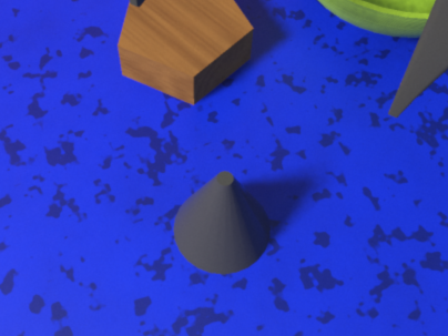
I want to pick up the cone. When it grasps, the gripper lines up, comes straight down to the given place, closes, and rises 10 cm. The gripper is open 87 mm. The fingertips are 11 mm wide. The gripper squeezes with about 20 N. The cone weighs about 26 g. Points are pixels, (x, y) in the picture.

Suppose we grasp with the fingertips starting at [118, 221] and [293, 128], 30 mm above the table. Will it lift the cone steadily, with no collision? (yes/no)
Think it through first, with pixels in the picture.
Way in: clear.
The fingers overlap it by 5 mm from their tips.
They meet a corner or a slope.
That's too steep for friction to hold.
Answer: no
